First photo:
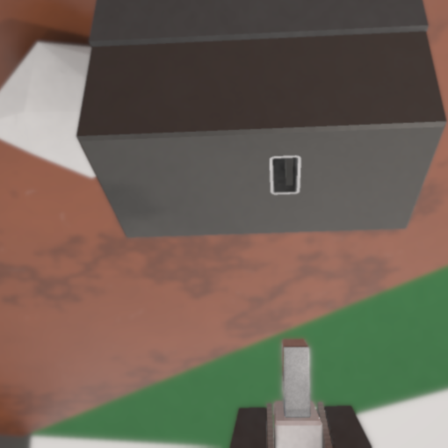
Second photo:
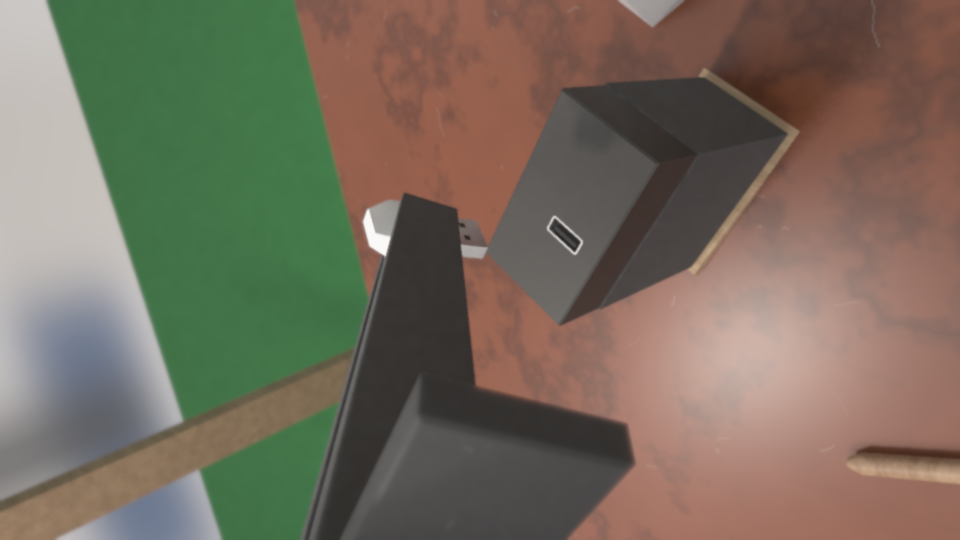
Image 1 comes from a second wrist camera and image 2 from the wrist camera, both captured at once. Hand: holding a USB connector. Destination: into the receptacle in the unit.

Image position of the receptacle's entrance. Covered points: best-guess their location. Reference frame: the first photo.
(285, 175)
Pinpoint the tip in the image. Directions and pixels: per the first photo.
(294, 341)
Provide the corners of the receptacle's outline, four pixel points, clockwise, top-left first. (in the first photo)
(272, 158), (298, 157), (296, 192), (273, 192)
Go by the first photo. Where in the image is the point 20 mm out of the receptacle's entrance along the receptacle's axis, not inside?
(289, 268)
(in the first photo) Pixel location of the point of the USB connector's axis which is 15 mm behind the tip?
(296, 427)
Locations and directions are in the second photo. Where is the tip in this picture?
(479, 239)
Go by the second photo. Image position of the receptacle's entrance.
(564, 235)
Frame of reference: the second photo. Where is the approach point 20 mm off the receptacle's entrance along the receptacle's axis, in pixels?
(523, 248)
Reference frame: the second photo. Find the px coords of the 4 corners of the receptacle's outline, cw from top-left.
(554, 217), (581, 241), (575, 253), (548, 228)
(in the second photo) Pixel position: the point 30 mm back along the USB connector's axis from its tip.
(380, 228)
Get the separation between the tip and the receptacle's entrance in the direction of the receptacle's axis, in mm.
30.8 mm
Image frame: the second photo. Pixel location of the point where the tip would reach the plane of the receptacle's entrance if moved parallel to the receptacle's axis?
(546, 220)
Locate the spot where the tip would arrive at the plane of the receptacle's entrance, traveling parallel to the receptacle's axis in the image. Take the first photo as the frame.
(287, 197)
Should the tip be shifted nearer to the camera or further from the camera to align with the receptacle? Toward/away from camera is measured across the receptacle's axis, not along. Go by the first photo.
nearer
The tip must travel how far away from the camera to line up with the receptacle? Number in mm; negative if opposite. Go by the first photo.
-8.1
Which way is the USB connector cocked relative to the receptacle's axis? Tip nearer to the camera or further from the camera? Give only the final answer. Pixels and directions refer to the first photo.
nearer
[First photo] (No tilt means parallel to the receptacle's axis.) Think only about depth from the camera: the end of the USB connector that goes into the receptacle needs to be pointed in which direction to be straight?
Away from the camera
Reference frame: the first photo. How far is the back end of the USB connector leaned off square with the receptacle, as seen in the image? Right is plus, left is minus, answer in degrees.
-2°
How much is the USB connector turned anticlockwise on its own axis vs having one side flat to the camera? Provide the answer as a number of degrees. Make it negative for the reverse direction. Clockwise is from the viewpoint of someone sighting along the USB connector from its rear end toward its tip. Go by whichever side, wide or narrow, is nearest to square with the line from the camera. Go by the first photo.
-3
